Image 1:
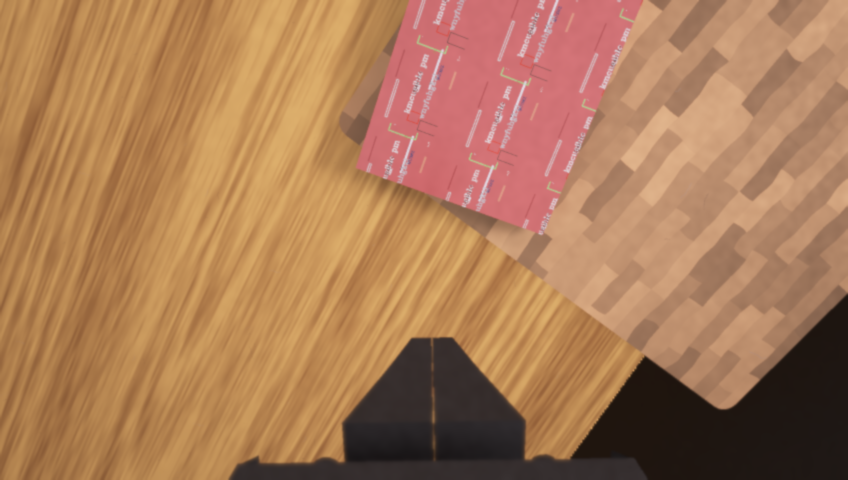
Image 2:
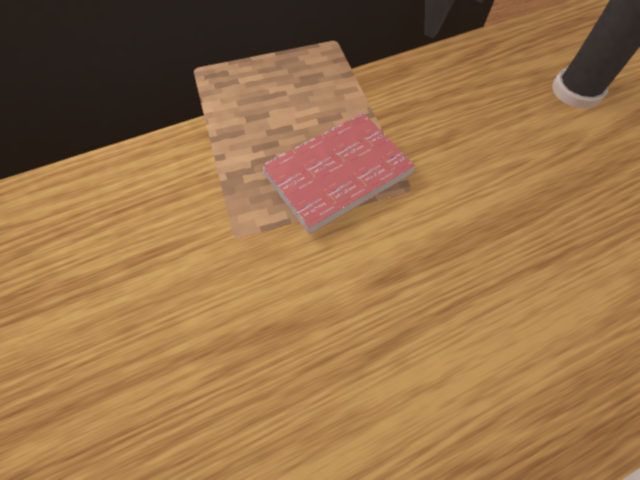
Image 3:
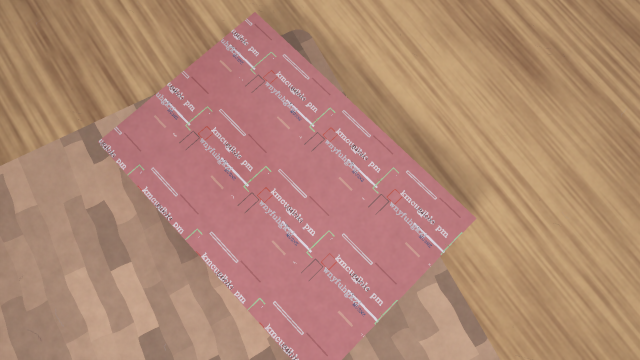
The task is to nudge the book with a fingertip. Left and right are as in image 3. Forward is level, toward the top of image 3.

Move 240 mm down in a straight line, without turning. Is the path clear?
No.
